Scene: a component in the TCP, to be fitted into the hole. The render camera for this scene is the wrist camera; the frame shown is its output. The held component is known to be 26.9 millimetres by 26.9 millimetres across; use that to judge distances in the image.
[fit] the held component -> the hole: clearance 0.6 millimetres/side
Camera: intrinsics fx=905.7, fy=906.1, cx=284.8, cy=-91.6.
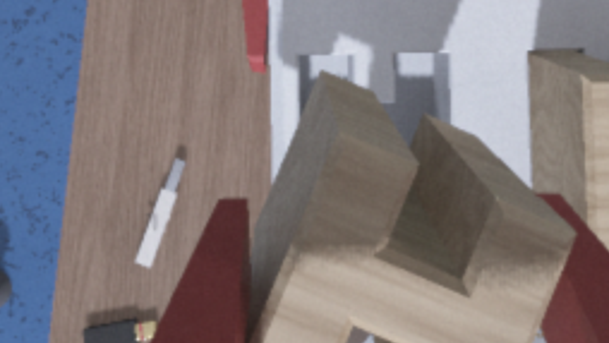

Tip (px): (365, 178)
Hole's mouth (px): (375, 130)
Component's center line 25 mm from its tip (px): (381, 225)
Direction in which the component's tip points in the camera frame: [0.00, 0.05, 1.00]

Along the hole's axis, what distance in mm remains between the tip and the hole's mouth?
Hard to tell from nearly end-on: about 16 to 34 mm. A look from the side would help.
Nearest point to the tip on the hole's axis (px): (386, 156)
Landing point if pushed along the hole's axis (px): (356, 150)

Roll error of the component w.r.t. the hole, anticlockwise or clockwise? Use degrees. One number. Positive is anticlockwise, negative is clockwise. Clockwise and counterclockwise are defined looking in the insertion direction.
-24

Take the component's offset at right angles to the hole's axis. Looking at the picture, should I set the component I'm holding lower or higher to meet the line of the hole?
higher

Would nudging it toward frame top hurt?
No

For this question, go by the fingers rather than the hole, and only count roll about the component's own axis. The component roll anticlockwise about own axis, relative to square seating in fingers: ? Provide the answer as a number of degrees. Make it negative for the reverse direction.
-24
